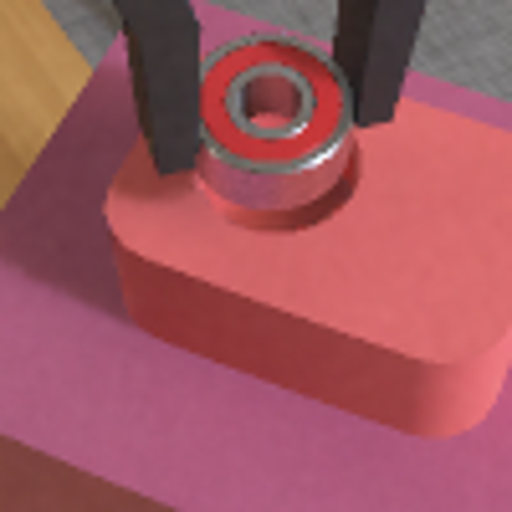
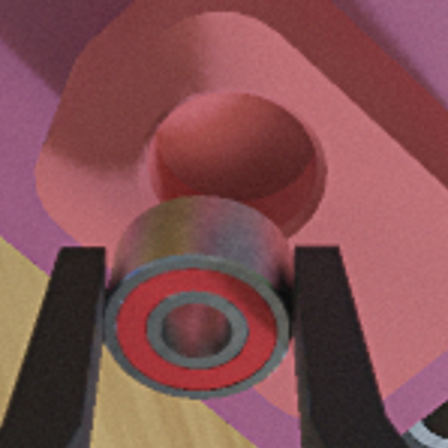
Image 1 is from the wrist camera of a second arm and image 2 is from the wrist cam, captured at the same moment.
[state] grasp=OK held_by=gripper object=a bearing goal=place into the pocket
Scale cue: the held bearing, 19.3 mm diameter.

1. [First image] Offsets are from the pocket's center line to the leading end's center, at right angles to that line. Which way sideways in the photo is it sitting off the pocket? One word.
left
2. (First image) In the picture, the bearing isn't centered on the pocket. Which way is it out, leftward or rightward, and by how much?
Leftward, 0.7 mm
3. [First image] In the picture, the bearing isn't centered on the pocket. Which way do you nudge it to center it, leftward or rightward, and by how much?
Rightward, 0.7 mm
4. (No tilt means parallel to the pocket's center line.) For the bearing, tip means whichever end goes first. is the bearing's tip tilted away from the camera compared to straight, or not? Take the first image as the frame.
yes
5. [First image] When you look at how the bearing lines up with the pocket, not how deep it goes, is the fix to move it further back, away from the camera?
Yes
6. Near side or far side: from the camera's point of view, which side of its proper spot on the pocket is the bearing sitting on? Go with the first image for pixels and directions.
Near side
